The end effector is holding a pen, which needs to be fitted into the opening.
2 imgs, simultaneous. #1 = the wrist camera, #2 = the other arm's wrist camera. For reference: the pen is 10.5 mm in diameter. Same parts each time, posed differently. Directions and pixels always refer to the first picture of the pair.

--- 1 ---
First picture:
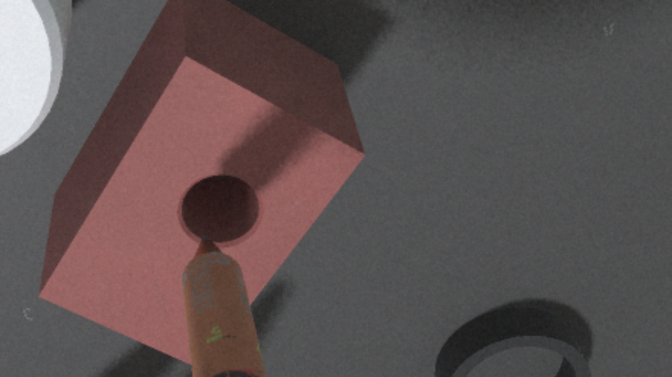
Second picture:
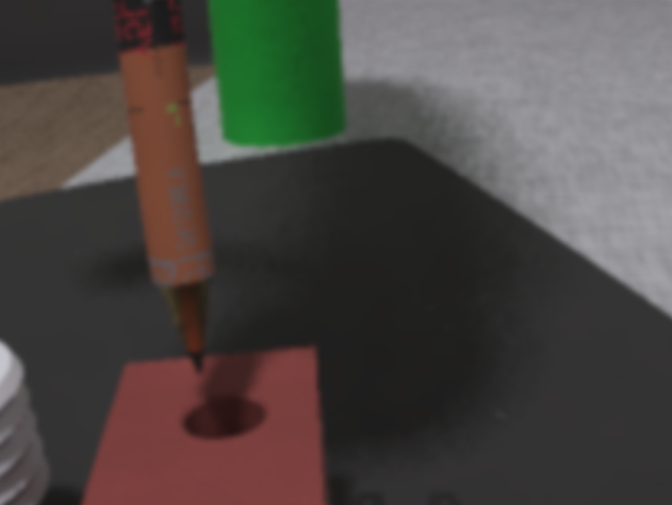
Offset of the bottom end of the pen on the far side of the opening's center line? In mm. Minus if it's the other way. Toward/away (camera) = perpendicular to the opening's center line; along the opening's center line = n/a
-0.4
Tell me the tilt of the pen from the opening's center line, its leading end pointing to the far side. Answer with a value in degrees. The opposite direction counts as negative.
7
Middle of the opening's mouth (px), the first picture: [220, 211]
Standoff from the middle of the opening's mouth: 9.6 mm

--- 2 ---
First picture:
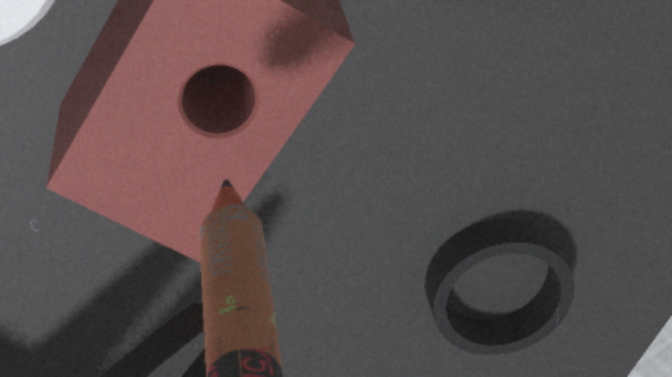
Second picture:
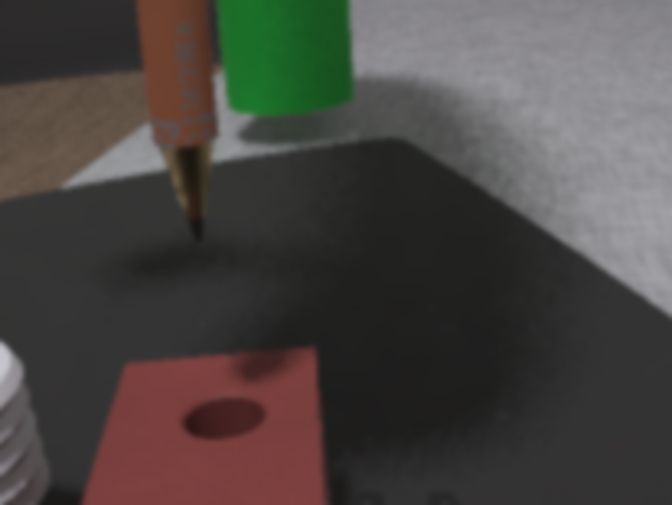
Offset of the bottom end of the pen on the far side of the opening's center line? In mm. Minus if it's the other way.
0.0
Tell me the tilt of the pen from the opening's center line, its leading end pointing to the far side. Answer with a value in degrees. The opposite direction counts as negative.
0
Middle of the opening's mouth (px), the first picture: [218, 101]
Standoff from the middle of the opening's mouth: 32.7 mm

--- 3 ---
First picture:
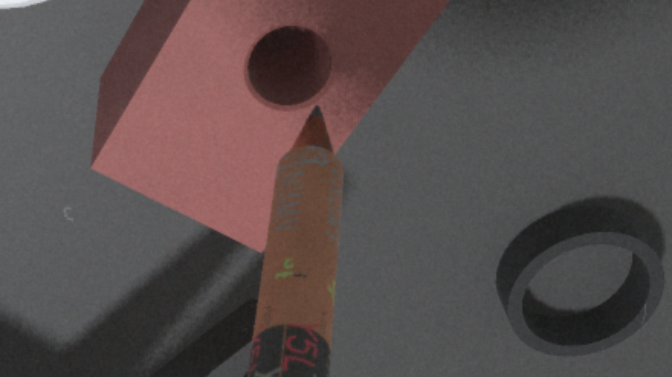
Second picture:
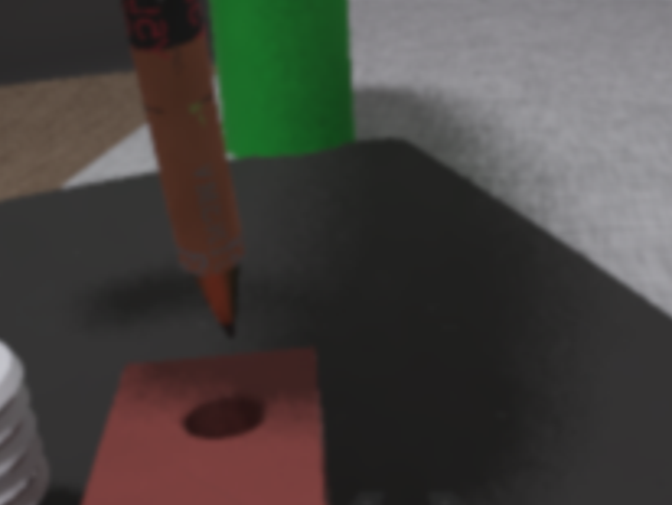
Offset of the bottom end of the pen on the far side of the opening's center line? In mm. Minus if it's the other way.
1.6
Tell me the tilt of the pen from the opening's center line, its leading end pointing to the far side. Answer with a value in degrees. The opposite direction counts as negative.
-7
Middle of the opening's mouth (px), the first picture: [290, 68]
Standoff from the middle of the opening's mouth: 14.5 mm

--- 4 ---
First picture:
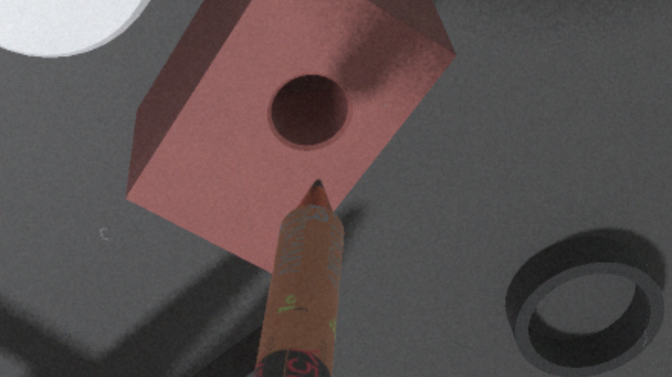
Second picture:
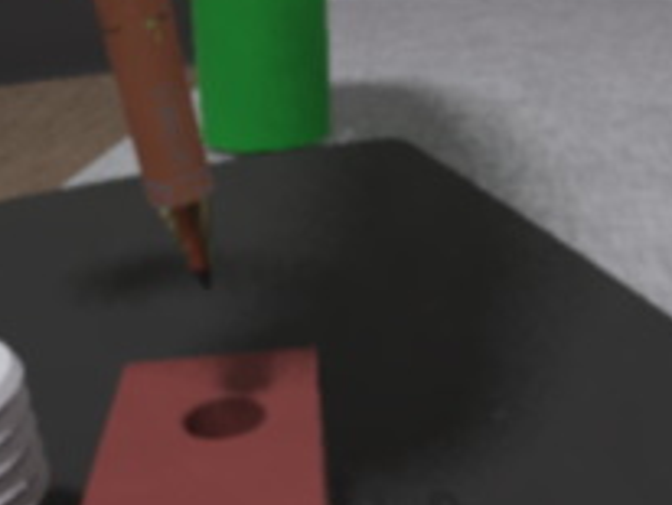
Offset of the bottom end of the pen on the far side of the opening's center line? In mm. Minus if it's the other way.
1.2
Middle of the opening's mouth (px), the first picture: [309, 112]
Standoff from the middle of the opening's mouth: 24.7 mm

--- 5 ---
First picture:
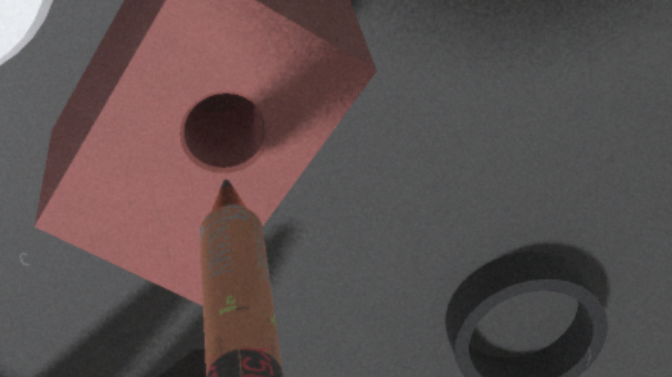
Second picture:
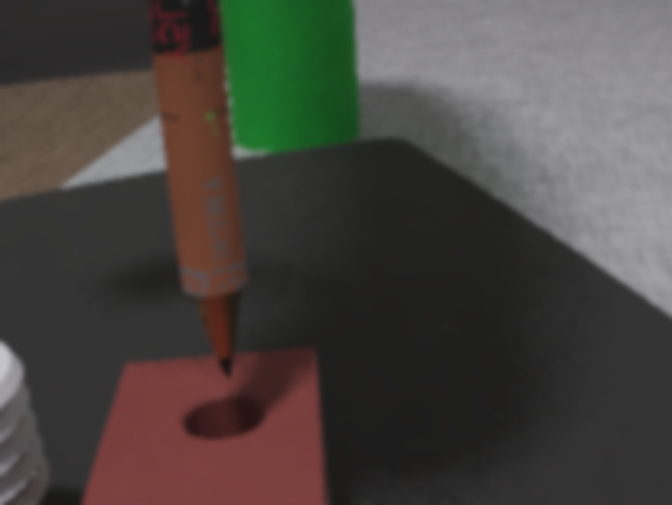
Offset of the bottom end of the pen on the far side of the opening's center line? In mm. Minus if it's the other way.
4.5
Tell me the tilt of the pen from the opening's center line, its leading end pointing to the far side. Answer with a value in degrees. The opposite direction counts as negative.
0
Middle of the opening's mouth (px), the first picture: [224, 133]
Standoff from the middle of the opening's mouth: 9.6 mm
